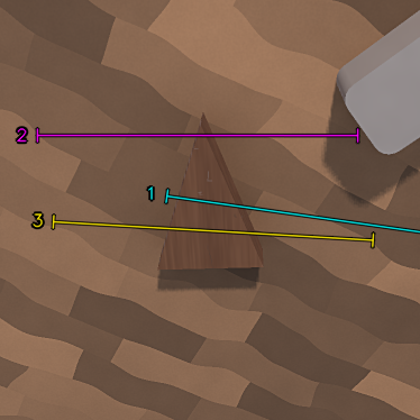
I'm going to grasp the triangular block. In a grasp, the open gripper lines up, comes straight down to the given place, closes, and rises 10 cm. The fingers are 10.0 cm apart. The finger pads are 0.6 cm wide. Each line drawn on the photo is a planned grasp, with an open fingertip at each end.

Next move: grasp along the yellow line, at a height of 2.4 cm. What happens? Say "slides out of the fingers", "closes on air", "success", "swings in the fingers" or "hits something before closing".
closes on air
